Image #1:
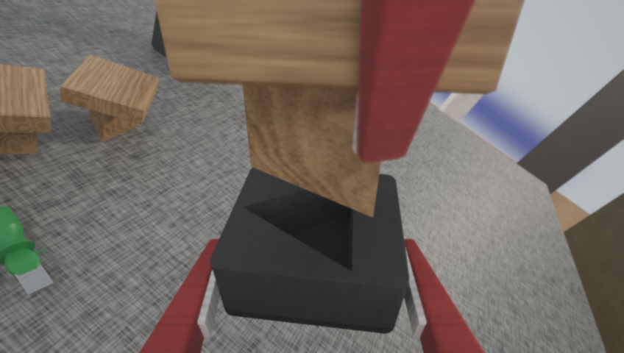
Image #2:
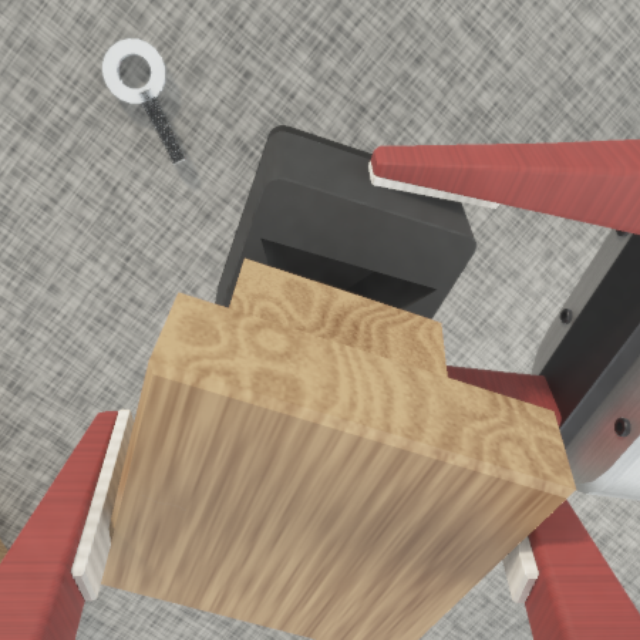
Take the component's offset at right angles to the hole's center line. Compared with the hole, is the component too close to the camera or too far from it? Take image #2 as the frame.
Too close

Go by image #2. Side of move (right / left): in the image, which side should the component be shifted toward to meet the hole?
Right

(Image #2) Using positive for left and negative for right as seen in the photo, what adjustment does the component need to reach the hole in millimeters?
-2 mm

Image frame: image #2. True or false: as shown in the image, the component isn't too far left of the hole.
False

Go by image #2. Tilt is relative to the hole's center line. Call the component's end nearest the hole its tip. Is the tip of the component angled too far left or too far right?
Too far right

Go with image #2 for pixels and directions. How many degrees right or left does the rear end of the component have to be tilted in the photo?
5° right.

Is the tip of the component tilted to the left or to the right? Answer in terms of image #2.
The tip is tilted to the right.

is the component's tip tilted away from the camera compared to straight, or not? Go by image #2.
yes

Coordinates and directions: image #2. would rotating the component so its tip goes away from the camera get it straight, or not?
no
